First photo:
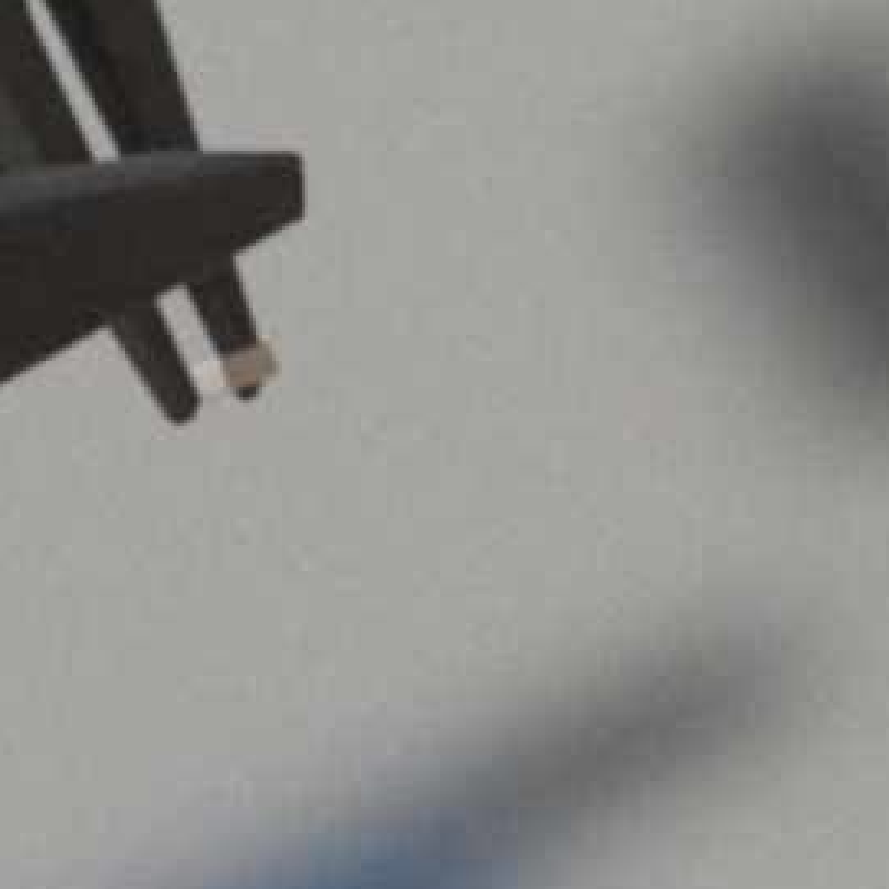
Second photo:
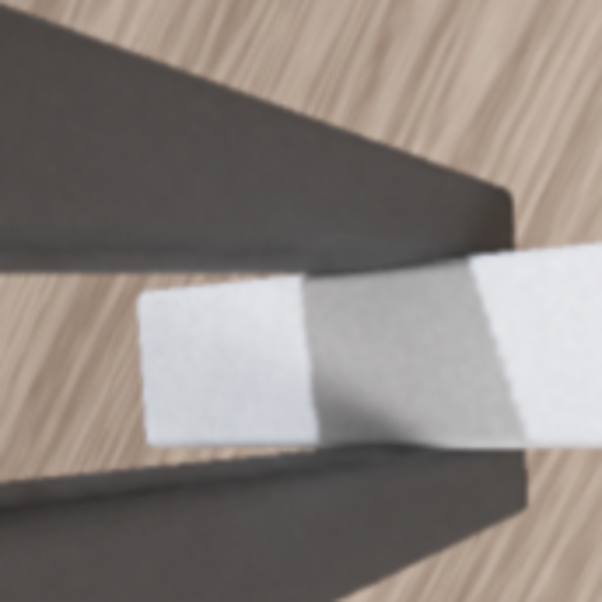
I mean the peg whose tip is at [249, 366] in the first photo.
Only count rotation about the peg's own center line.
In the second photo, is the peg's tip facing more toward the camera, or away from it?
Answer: Away
